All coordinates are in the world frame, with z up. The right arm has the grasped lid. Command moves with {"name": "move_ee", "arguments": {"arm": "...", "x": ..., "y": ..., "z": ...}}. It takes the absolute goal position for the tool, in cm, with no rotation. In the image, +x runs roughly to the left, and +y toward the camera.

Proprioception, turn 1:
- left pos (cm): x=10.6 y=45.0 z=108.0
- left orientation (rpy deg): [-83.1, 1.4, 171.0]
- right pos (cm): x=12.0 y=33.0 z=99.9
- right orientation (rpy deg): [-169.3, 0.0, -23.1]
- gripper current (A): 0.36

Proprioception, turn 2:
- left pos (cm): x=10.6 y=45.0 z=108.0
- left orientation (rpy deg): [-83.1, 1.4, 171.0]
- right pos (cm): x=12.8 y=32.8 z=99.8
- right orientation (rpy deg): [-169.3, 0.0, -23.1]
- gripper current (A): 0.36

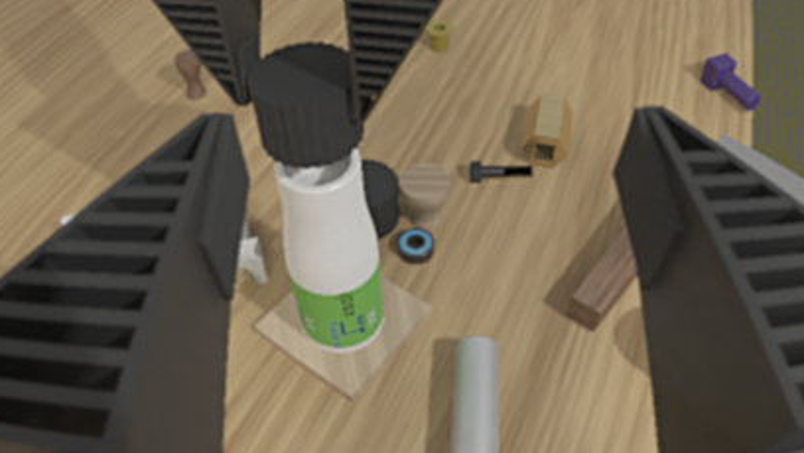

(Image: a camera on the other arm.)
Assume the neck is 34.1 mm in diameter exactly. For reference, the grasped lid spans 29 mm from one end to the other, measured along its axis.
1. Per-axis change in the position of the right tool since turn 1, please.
x=0.8 y=-0.2 z=-0.1
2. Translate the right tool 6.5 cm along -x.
{"name": "move_ee", "arguments": {"arm": "right", "x": 6.3, "y": 32.8, "z": 99.8}}
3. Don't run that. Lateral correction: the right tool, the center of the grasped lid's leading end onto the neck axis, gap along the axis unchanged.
{"name": "move_ee", "arguments": {"arm": "right", "x": 12.8, "y": 32.8, "z": 99.8}}
